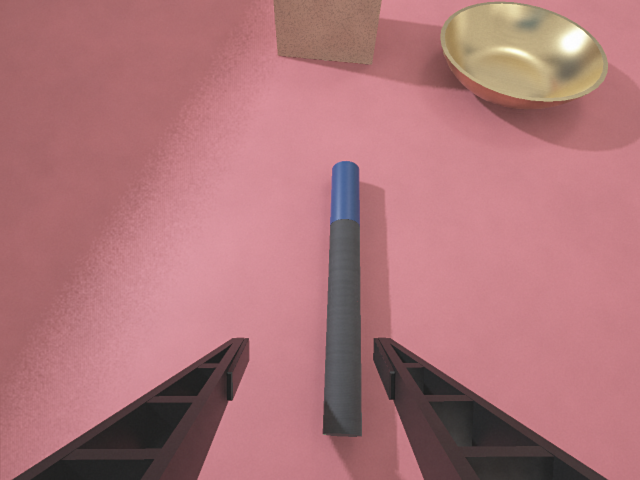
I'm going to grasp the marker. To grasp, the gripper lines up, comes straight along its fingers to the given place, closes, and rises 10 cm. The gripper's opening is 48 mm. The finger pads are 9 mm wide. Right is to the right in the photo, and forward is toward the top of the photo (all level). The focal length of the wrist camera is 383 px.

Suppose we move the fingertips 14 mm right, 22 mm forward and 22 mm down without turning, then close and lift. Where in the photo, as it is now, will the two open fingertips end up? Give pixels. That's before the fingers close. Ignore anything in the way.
(290, 313) and (393, 313)

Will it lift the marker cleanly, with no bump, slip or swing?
Yes
